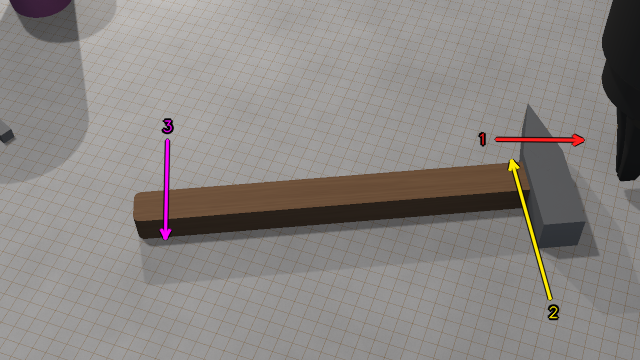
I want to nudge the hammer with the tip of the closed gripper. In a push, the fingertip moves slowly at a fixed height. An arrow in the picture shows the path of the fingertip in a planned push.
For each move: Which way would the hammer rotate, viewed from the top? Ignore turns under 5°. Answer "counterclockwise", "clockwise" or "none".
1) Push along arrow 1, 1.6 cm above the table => clockwise
